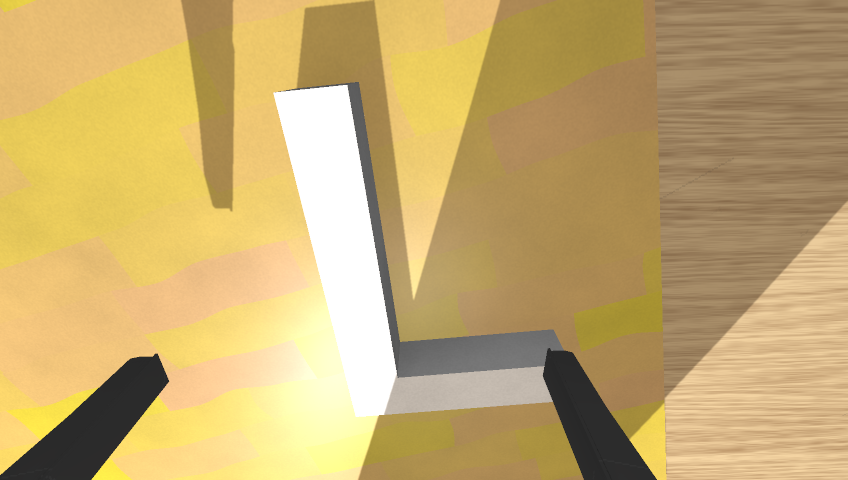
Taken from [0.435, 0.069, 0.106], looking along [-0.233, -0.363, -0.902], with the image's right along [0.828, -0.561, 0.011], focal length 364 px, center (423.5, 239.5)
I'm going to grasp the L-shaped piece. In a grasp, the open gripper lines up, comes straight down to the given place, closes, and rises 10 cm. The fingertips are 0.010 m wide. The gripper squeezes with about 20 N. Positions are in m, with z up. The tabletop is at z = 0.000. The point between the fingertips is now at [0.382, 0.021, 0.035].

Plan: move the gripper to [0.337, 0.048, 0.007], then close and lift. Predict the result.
A finger hits the L-shaped piece on the way in.

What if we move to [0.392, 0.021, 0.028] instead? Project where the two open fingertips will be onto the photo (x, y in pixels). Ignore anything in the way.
[205, 332] and [571, 327]

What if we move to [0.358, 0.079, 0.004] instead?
[14, 199] and [351, 195]

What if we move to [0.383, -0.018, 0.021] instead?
[289, 409] and [586, 405]

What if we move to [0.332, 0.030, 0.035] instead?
[19, 423] and [370, 418]
